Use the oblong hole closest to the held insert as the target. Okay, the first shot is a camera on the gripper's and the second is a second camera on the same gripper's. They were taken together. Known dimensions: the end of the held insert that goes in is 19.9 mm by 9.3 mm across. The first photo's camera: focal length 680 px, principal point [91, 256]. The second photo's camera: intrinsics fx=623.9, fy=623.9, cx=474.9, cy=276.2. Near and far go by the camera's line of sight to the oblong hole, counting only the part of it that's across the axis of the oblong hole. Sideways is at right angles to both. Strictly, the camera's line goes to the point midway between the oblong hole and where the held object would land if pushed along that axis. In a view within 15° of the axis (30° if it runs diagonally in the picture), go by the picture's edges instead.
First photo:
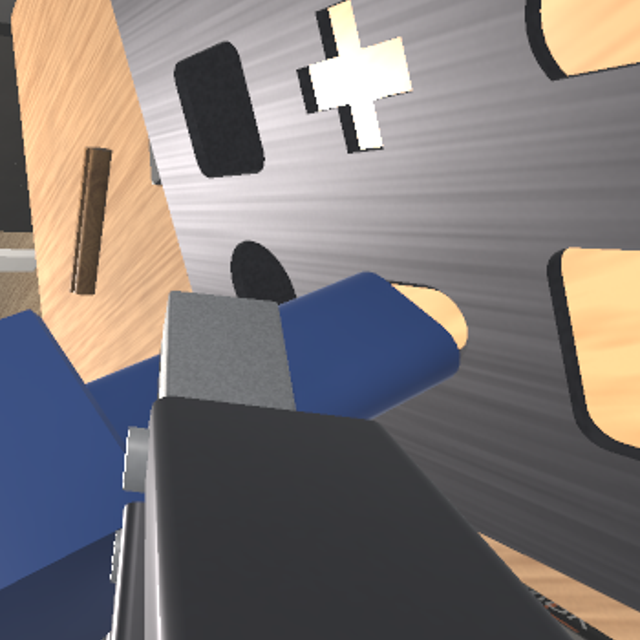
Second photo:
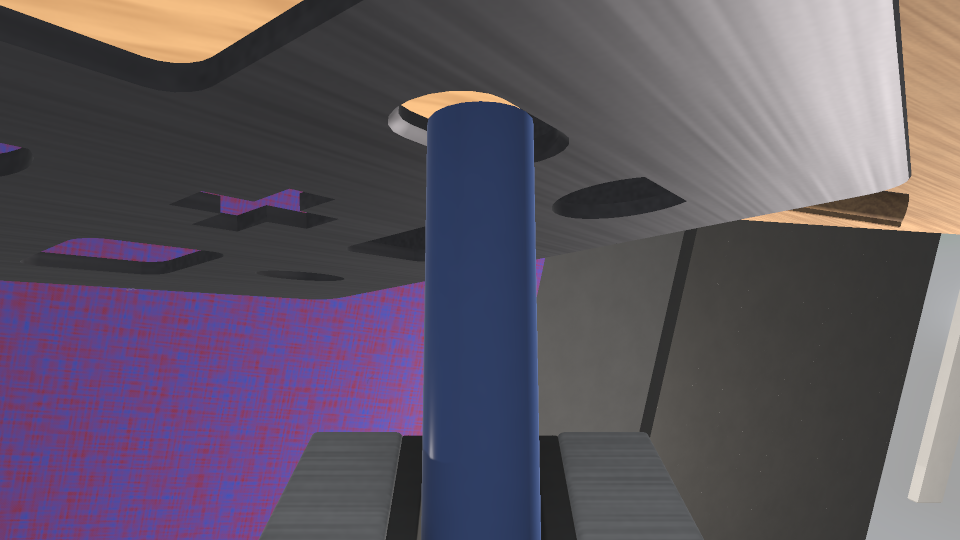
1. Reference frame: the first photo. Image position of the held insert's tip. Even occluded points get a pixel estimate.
[400, 323]
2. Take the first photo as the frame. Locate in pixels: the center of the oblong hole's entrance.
[403, 317]
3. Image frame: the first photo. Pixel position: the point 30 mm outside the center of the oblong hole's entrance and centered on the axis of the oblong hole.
[236, 396]
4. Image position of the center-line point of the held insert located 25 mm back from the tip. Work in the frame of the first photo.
[267, 385]
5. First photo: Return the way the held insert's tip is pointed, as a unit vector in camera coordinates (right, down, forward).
[0.88, -0.29, 0.38]
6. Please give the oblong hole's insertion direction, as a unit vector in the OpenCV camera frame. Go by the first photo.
[0.89, -0.33, 0.31]
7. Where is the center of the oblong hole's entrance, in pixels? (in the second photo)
[485, 135]
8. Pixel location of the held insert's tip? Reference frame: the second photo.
[479, 148]
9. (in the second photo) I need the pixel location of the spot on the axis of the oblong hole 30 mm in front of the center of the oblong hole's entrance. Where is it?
[512, 448]
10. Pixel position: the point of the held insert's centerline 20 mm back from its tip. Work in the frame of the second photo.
[480, 358]
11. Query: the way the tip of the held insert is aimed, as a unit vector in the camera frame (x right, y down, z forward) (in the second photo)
[0.00, -0.98, 0.18]
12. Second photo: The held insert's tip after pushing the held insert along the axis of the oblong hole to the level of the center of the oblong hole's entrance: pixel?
[478, 131]
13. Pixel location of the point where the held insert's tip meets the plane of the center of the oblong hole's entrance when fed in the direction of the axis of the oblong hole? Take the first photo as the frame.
[409, 319]
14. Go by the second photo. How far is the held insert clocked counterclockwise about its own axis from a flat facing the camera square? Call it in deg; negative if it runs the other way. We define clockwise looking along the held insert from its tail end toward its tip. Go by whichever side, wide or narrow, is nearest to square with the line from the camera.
0
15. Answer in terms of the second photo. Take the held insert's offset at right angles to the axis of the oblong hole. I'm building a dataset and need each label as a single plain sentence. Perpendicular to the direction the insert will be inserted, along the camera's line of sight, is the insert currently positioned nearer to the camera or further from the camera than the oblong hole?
It is positioned nearer to the camera.
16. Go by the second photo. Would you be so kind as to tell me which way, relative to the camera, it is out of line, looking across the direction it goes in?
Toward the camera
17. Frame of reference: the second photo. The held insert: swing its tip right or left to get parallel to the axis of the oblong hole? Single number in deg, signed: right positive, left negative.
-5
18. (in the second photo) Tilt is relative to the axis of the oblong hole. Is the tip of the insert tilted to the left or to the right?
The tip is tilted to the right.
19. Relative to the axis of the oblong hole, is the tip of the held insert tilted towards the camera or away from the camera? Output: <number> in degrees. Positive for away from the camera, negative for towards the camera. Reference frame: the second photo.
2
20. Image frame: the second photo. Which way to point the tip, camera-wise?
Toward the camera.
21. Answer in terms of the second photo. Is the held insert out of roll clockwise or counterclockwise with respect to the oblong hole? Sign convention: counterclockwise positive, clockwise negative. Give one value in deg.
-36
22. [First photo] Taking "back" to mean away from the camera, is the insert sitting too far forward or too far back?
too far forward
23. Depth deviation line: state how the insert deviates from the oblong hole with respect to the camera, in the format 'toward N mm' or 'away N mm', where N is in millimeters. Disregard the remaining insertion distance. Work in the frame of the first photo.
toward 1.1 mm
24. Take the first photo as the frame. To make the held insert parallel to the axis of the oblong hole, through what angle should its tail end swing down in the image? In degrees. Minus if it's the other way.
1
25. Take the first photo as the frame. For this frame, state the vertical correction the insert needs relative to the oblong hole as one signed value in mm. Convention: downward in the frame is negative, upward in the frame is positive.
+0.6 mm
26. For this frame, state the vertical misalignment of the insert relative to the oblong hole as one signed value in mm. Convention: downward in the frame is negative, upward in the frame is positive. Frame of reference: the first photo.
-0.6 mm
